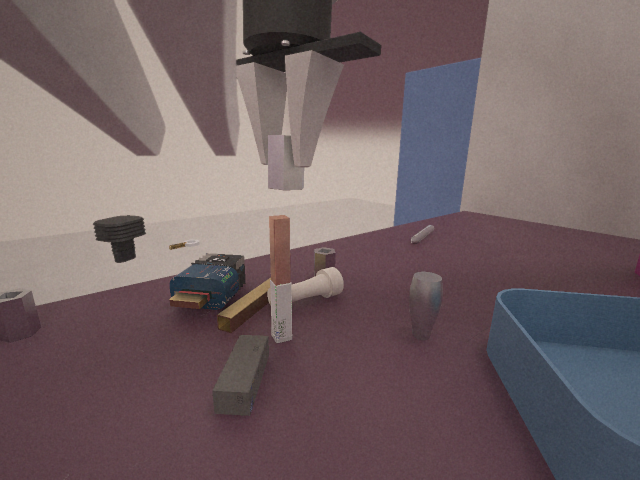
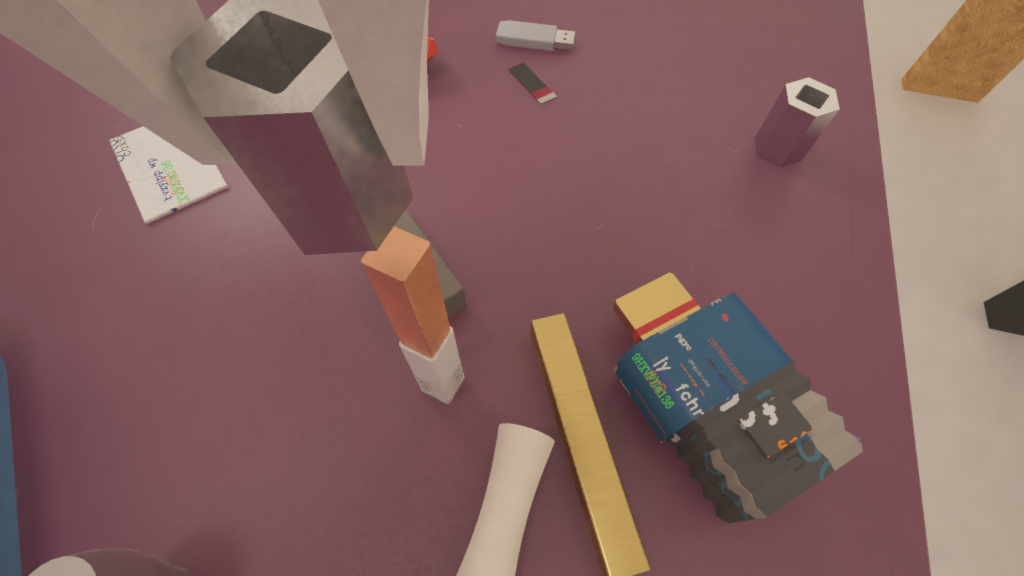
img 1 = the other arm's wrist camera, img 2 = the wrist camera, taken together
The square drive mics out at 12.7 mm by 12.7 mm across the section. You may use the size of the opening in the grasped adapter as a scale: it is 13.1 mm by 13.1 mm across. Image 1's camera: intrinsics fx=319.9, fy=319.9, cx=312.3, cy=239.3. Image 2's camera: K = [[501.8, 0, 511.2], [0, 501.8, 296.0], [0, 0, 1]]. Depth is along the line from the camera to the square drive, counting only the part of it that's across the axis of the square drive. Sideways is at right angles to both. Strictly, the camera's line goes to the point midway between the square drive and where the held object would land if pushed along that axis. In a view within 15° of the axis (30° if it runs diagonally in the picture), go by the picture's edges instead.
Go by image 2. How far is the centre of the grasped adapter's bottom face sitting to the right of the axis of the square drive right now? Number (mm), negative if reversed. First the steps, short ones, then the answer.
Bottom at (345, 202), square drive at (395, 252)
Gap along the axis ≈ 21.8 mm
Pushed straight on, it lands at (371, 259)
Its miss has a component of 25.6 px to the left
Scale that way ≈ 4.17 px/mm
Offset = 25.6 / 4.17 = 6.1 mm
Final answer: -6.1

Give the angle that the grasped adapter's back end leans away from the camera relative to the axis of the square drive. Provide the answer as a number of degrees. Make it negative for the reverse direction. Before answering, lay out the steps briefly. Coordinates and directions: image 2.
If it were straight, the grasped adapter would be seen about 41° from end-on
It's seen about 39° from end-on
Its back end leans 41 - 39 = 2° nearer to the camera, so its bottom points further from the camera
Final answer: -2

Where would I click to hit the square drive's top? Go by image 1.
(279, 217)

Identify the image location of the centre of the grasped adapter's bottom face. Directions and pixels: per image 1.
(286, 188)

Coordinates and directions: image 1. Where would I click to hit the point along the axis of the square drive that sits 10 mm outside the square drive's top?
(278, 203)

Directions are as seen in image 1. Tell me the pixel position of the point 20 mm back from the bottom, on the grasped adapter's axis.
(286, 160)

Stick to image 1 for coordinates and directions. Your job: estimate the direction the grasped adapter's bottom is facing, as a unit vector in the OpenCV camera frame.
[-0.04, 0.97, 0.25]

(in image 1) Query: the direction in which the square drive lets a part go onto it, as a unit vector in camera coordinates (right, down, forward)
[-0.01, 0.96, 0.28]

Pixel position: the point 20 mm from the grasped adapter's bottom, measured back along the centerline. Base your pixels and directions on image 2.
(310, 132)

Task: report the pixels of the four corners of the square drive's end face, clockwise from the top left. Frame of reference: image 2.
(388, 223), (431, 242), (403, 282), (359, 261)

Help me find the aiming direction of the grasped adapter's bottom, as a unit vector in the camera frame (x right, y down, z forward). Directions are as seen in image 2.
[0.00, 0.42, 0.91]

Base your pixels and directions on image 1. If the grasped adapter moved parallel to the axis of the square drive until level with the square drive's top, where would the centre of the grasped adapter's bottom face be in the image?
(286, 217)

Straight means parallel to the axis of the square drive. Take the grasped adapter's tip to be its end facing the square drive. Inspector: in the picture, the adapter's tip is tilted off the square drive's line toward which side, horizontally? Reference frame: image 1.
Left

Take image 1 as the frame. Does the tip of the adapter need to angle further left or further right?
Further right
